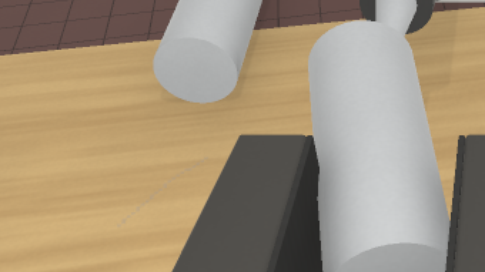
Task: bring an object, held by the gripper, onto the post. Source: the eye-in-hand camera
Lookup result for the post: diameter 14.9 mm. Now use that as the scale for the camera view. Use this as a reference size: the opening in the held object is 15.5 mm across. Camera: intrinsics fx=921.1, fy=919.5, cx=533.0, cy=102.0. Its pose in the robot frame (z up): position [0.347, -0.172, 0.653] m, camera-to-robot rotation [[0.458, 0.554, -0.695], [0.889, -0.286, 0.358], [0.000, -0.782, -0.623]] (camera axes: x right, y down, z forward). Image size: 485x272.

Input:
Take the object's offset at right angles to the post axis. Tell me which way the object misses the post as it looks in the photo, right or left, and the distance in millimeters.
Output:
Left, 3.6 millimeters
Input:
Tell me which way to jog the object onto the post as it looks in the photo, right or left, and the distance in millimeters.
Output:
Right, 3.6 millimeters
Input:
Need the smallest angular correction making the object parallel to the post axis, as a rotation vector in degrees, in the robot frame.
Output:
[0, -1, -13]
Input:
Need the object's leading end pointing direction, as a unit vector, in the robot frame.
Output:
[-0.97, 0.25, 0.01]
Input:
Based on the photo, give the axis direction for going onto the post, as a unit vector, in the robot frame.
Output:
[-0.89, 0.46, 0.00]
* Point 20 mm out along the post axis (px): (373, 111)
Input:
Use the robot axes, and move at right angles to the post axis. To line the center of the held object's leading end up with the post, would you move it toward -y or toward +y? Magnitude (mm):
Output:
+y, 4.2 mm
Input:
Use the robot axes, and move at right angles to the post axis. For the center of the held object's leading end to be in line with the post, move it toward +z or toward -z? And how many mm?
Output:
+z, 3.1 mm
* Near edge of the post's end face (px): (391, 28)
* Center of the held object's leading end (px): (361, 63)
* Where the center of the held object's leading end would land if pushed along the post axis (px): (363, 53)
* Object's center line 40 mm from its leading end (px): (386, 231)
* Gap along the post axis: 3.0 mm
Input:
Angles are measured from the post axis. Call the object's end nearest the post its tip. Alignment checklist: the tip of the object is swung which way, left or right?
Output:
left
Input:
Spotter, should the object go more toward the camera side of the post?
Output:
Yes
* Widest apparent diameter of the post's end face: 26 px
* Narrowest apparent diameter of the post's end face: 21 px
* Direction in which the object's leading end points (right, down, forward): [-0.23, -0.62, 0.75]
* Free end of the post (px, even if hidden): (388, 38)
